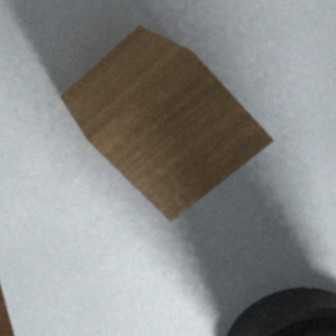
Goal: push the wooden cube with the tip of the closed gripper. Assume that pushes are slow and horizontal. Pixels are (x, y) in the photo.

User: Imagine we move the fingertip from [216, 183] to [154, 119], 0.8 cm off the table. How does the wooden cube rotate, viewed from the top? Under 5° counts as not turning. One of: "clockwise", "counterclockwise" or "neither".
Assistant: neither
